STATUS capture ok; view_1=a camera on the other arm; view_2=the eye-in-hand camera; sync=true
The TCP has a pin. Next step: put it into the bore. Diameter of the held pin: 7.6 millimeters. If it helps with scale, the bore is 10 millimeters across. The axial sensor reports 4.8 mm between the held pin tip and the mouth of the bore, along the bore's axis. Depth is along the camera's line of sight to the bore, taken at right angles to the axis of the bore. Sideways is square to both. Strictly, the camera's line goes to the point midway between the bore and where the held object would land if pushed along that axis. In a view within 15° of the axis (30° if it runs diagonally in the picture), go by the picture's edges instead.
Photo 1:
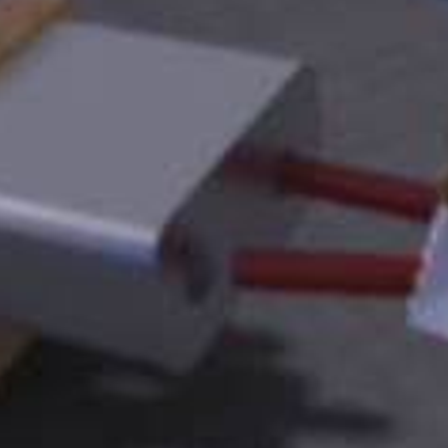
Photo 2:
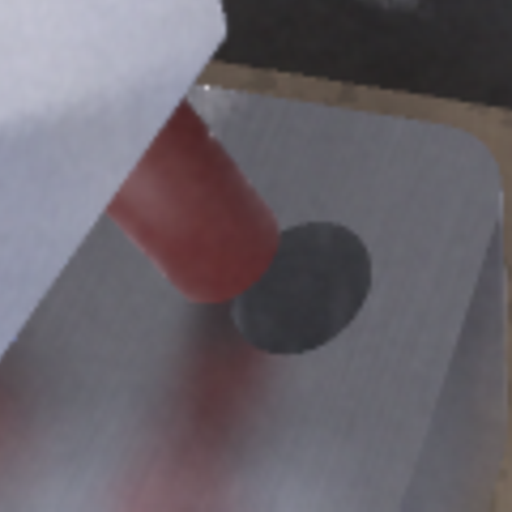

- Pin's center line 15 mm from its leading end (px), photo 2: (152, 162)
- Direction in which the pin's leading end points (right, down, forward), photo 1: [-0.97, 0.01, 0.24]

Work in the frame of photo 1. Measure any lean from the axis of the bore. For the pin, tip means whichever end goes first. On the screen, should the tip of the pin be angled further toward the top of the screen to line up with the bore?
Yes

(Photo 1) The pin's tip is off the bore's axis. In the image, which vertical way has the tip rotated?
Down
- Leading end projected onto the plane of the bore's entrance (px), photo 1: (213, 262)
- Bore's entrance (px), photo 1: (199, 280)
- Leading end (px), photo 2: (229, 253)
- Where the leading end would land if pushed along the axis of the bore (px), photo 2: (236, 279)
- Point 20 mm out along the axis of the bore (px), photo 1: (298, 304)
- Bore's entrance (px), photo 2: (303, 286)

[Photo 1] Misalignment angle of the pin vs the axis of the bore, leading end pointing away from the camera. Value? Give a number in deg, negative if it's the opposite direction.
-8.1

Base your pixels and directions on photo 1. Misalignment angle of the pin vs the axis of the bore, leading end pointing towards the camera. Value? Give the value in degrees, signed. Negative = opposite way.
8.1
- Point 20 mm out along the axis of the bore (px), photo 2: (276, 169)
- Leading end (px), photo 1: (236, 268)

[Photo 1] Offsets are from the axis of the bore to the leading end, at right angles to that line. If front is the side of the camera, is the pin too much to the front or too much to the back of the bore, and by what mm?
Too much to the back, 3.5 mm.
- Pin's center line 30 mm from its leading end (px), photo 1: (398, 275)
